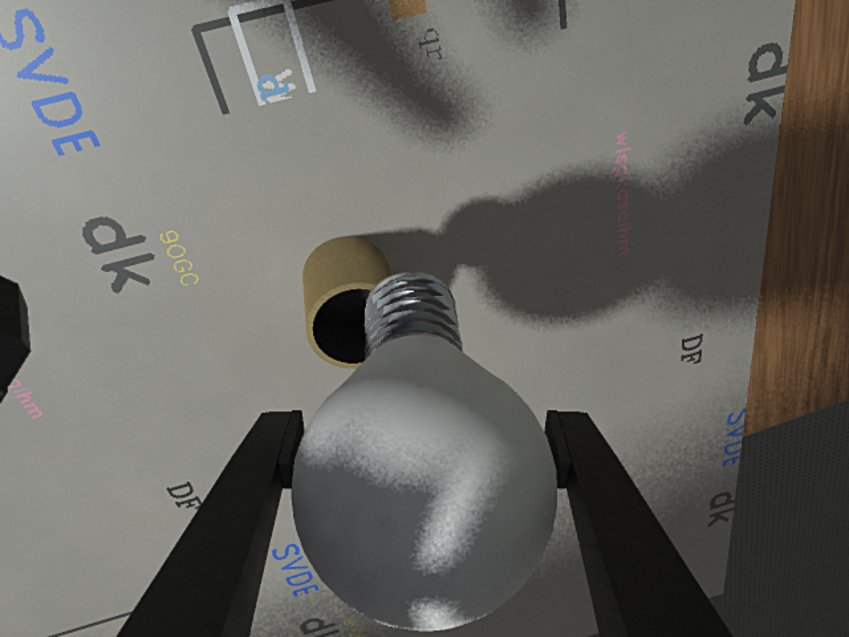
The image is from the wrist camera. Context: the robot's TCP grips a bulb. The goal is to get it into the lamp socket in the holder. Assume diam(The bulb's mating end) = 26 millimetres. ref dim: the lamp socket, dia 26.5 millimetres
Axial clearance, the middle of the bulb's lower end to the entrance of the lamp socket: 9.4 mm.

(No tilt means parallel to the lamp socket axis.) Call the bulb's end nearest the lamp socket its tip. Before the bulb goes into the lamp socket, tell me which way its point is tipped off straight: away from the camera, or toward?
Toward
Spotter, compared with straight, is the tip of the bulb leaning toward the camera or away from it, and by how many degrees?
Toward the camera, 9°
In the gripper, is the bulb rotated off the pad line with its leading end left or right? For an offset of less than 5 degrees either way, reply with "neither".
neither
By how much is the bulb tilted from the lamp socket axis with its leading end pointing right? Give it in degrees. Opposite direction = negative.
+9
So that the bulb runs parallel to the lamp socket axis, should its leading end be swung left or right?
Left
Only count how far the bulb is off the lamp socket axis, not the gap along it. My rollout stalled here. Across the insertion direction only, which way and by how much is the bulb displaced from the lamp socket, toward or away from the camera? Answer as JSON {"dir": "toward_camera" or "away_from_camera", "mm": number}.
{"dir": "toward_camera", "mm": 8.4}
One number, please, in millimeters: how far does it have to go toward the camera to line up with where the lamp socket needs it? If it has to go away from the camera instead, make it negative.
-8.4 mm
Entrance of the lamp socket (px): (356, 327)
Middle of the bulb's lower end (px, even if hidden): (410, 305)
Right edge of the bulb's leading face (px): (451, 298)
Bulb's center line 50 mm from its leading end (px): (421, 451)
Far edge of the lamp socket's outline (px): (367, 361)
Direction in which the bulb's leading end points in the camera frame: [-0.07, -0.67, 0.74]
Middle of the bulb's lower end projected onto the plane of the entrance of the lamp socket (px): (404, 289)
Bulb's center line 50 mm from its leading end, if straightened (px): (451, 419)
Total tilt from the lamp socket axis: 13 degrees
